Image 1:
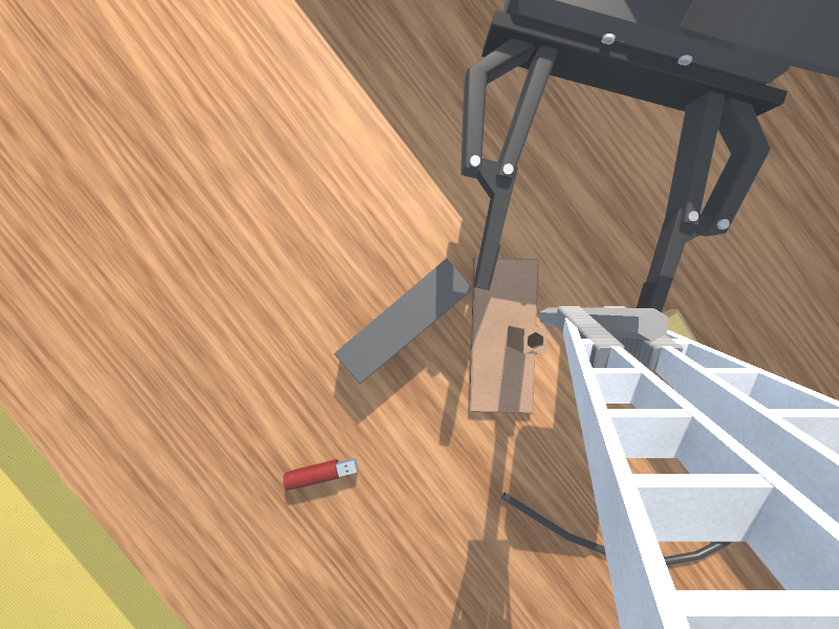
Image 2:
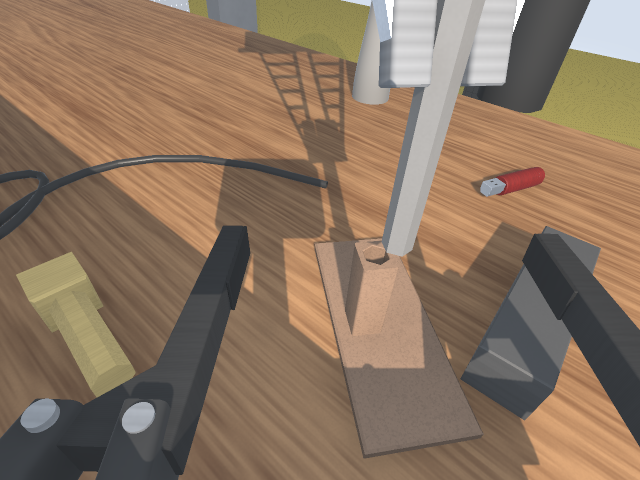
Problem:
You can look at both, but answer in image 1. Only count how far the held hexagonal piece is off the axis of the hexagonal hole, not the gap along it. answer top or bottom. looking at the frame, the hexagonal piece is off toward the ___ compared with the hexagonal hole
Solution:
top
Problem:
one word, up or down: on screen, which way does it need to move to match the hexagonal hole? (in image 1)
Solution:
down
